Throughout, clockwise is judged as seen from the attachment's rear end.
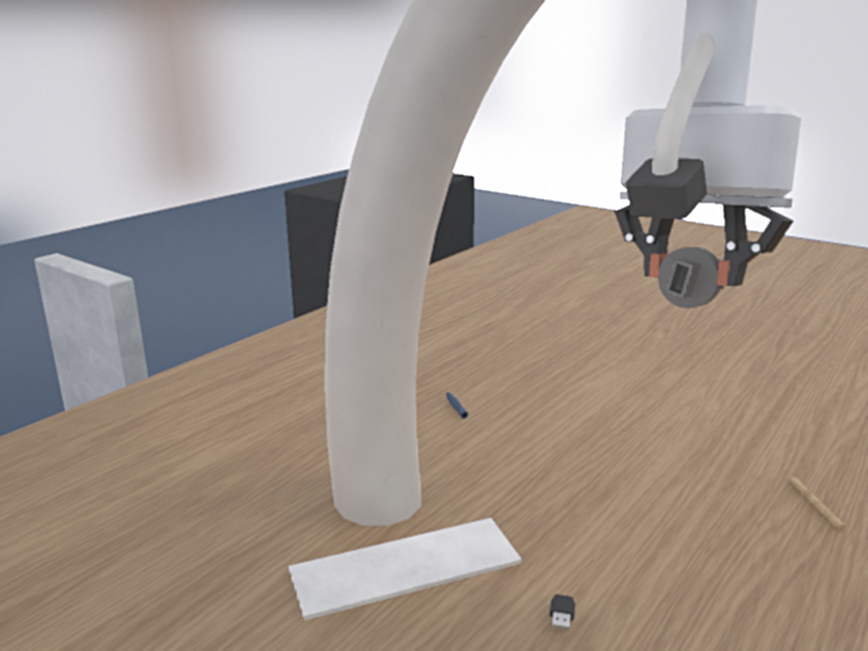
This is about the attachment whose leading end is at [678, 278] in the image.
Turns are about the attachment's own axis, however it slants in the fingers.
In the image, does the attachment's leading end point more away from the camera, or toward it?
Toward

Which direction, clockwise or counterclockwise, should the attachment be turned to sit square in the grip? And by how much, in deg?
11° clockwise
